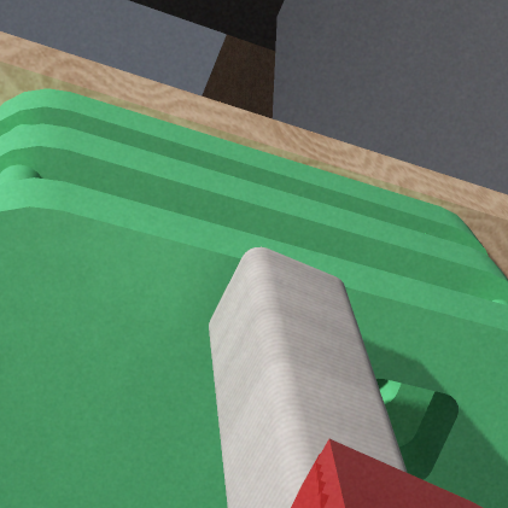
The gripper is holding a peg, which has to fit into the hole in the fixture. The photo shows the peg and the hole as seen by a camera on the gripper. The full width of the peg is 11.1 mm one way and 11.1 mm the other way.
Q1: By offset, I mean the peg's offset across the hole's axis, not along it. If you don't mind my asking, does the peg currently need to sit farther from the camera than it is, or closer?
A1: farther
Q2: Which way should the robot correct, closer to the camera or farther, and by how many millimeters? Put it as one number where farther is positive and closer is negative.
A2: +21.8 mm
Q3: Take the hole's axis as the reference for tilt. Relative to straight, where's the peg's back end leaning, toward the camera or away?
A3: It's leaning away from the camera.
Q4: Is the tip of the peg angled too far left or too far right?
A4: Too far right
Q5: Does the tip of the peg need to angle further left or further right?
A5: Further left
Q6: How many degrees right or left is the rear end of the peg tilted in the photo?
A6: 3° left.
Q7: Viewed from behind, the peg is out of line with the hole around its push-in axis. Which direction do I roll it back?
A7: Counterclockwise
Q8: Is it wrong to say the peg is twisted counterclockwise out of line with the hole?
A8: Yes
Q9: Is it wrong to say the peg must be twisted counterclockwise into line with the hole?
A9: No
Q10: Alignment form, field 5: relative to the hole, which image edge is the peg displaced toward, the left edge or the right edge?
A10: Left edge
